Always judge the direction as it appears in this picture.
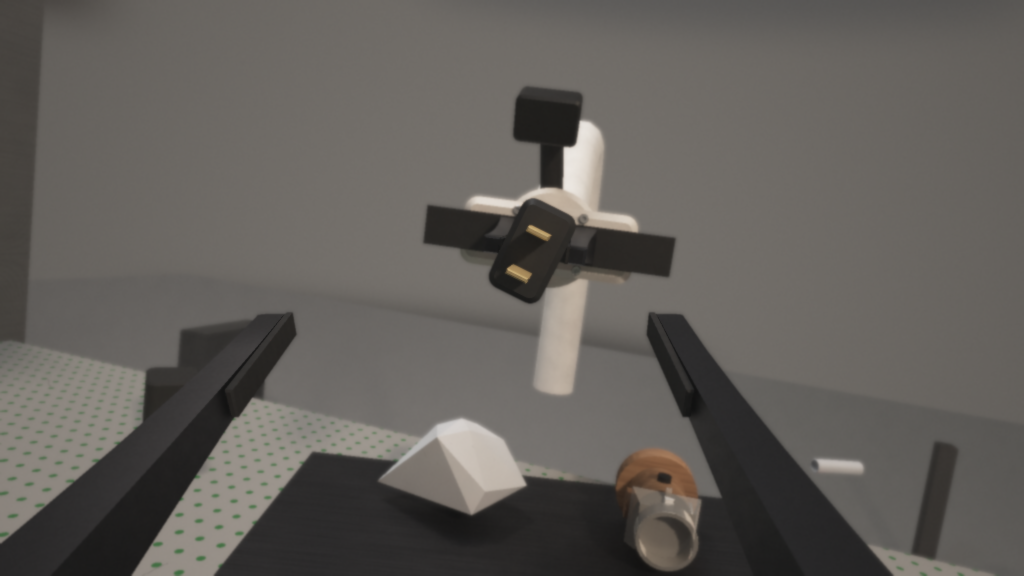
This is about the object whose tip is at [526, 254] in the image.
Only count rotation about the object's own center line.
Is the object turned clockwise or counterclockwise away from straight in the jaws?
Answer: clockwise
